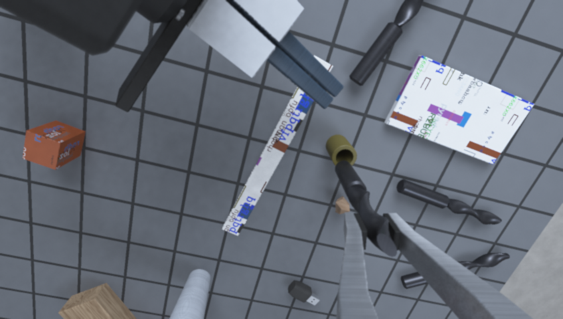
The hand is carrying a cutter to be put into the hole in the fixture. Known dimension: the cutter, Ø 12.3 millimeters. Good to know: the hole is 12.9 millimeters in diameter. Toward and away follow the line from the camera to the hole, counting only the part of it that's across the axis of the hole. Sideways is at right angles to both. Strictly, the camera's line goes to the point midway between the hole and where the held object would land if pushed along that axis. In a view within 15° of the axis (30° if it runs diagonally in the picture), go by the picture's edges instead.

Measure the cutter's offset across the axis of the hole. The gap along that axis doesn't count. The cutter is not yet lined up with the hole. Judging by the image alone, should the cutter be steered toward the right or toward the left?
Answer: Toward the right
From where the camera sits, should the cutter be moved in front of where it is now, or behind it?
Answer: in front
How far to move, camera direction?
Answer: 5 mm toward the camera.
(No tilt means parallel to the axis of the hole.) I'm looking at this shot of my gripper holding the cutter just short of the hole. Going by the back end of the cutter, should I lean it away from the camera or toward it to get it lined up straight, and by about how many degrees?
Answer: Away from the camera, 6°
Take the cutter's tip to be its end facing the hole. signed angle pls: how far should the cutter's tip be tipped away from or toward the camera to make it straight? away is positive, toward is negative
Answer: -6°
